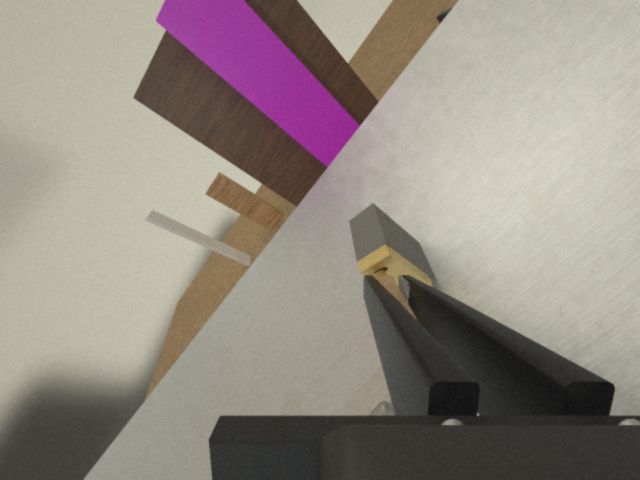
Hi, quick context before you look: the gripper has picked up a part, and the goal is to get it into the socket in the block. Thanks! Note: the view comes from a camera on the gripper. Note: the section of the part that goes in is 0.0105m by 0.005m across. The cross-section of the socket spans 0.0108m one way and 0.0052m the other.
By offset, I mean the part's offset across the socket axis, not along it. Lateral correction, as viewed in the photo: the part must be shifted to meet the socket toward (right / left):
Right
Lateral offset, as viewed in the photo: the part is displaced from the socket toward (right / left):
Left
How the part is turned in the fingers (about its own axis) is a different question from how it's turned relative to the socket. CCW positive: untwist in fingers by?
-26°
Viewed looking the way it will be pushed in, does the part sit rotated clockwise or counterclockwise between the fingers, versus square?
counterclockwise
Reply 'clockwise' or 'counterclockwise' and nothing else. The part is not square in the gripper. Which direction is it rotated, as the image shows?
counterclockwise
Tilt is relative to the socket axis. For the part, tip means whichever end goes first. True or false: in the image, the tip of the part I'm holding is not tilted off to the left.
False
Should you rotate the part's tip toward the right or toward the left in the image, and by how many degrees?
Toward the right, 11°
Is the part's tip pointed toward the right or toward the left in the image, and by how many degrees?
Toward the left, 11°
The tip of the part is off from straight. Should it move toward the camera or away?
toward
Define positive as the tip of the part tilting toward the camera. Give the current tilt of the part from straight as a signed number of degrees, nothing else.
-7
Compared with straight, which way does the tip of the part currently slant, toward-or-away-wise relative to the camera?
Away from the camera
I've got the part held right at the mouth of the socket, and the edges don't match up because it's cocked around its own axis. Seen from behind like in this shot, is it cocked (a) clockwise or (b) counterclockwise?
a
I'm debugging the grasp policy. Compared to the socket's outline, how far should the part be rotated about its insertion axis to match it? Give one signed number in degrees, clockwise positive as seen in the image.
-22°
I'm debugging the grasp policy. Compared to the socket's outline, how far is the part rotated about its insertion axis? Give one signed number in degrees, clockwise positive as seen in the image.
22°
